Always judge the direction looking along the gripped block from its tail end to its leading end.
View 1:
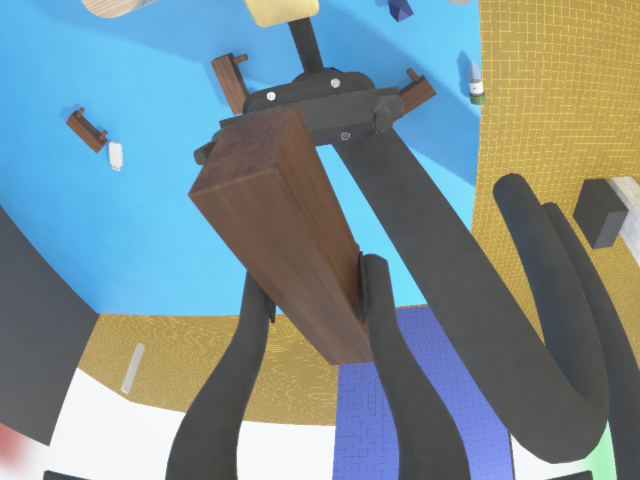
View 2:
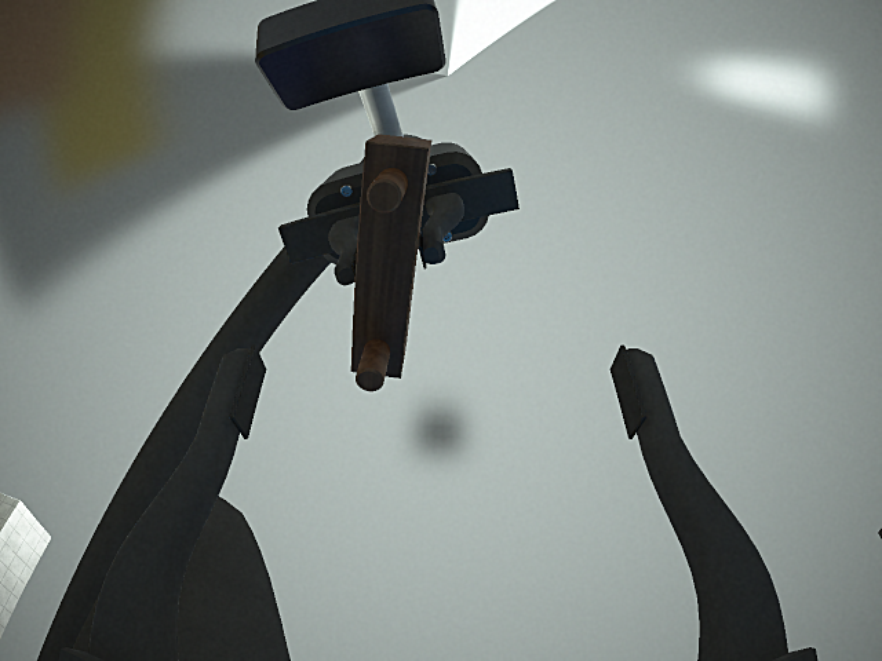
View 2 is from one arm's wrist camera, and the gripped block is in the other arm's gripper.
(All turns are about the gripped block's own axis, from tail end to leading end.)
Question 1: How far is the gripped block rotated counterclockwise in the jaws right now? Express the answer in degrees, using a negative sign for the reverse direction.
+20
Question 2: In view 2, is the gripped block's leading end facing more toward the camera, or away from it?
toward
